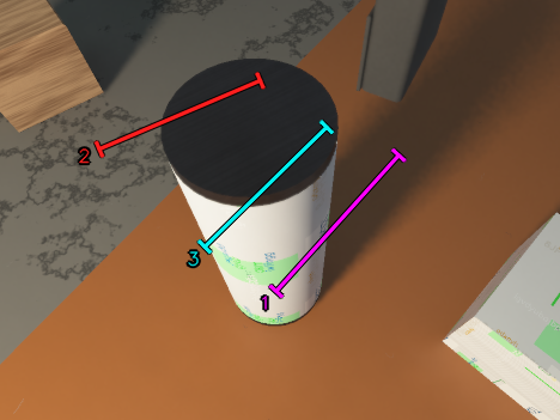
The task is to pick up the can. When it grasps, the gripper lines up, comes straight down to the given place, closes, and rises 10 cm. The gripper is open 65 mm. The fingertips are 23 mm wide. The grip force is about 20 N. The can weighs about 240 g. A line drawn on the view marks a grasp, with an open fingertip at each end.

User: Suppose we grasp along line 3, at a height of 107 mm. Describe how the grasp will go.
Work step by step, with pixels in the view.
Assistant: Open fingertips: [204, 246] and [326, 127]
Way in: clear.
The fingers overlap it by 27 mm from their tips.
Width at the pads: 52 mm
Once gripped, the pads press on it head-on.
Weight: about 240 g
Center of mass: [267, 228], 6 mm horizontally from the middle of where it's gripped
The pads can hold that.
Answer: It's held firmly, and lifts cleanly.
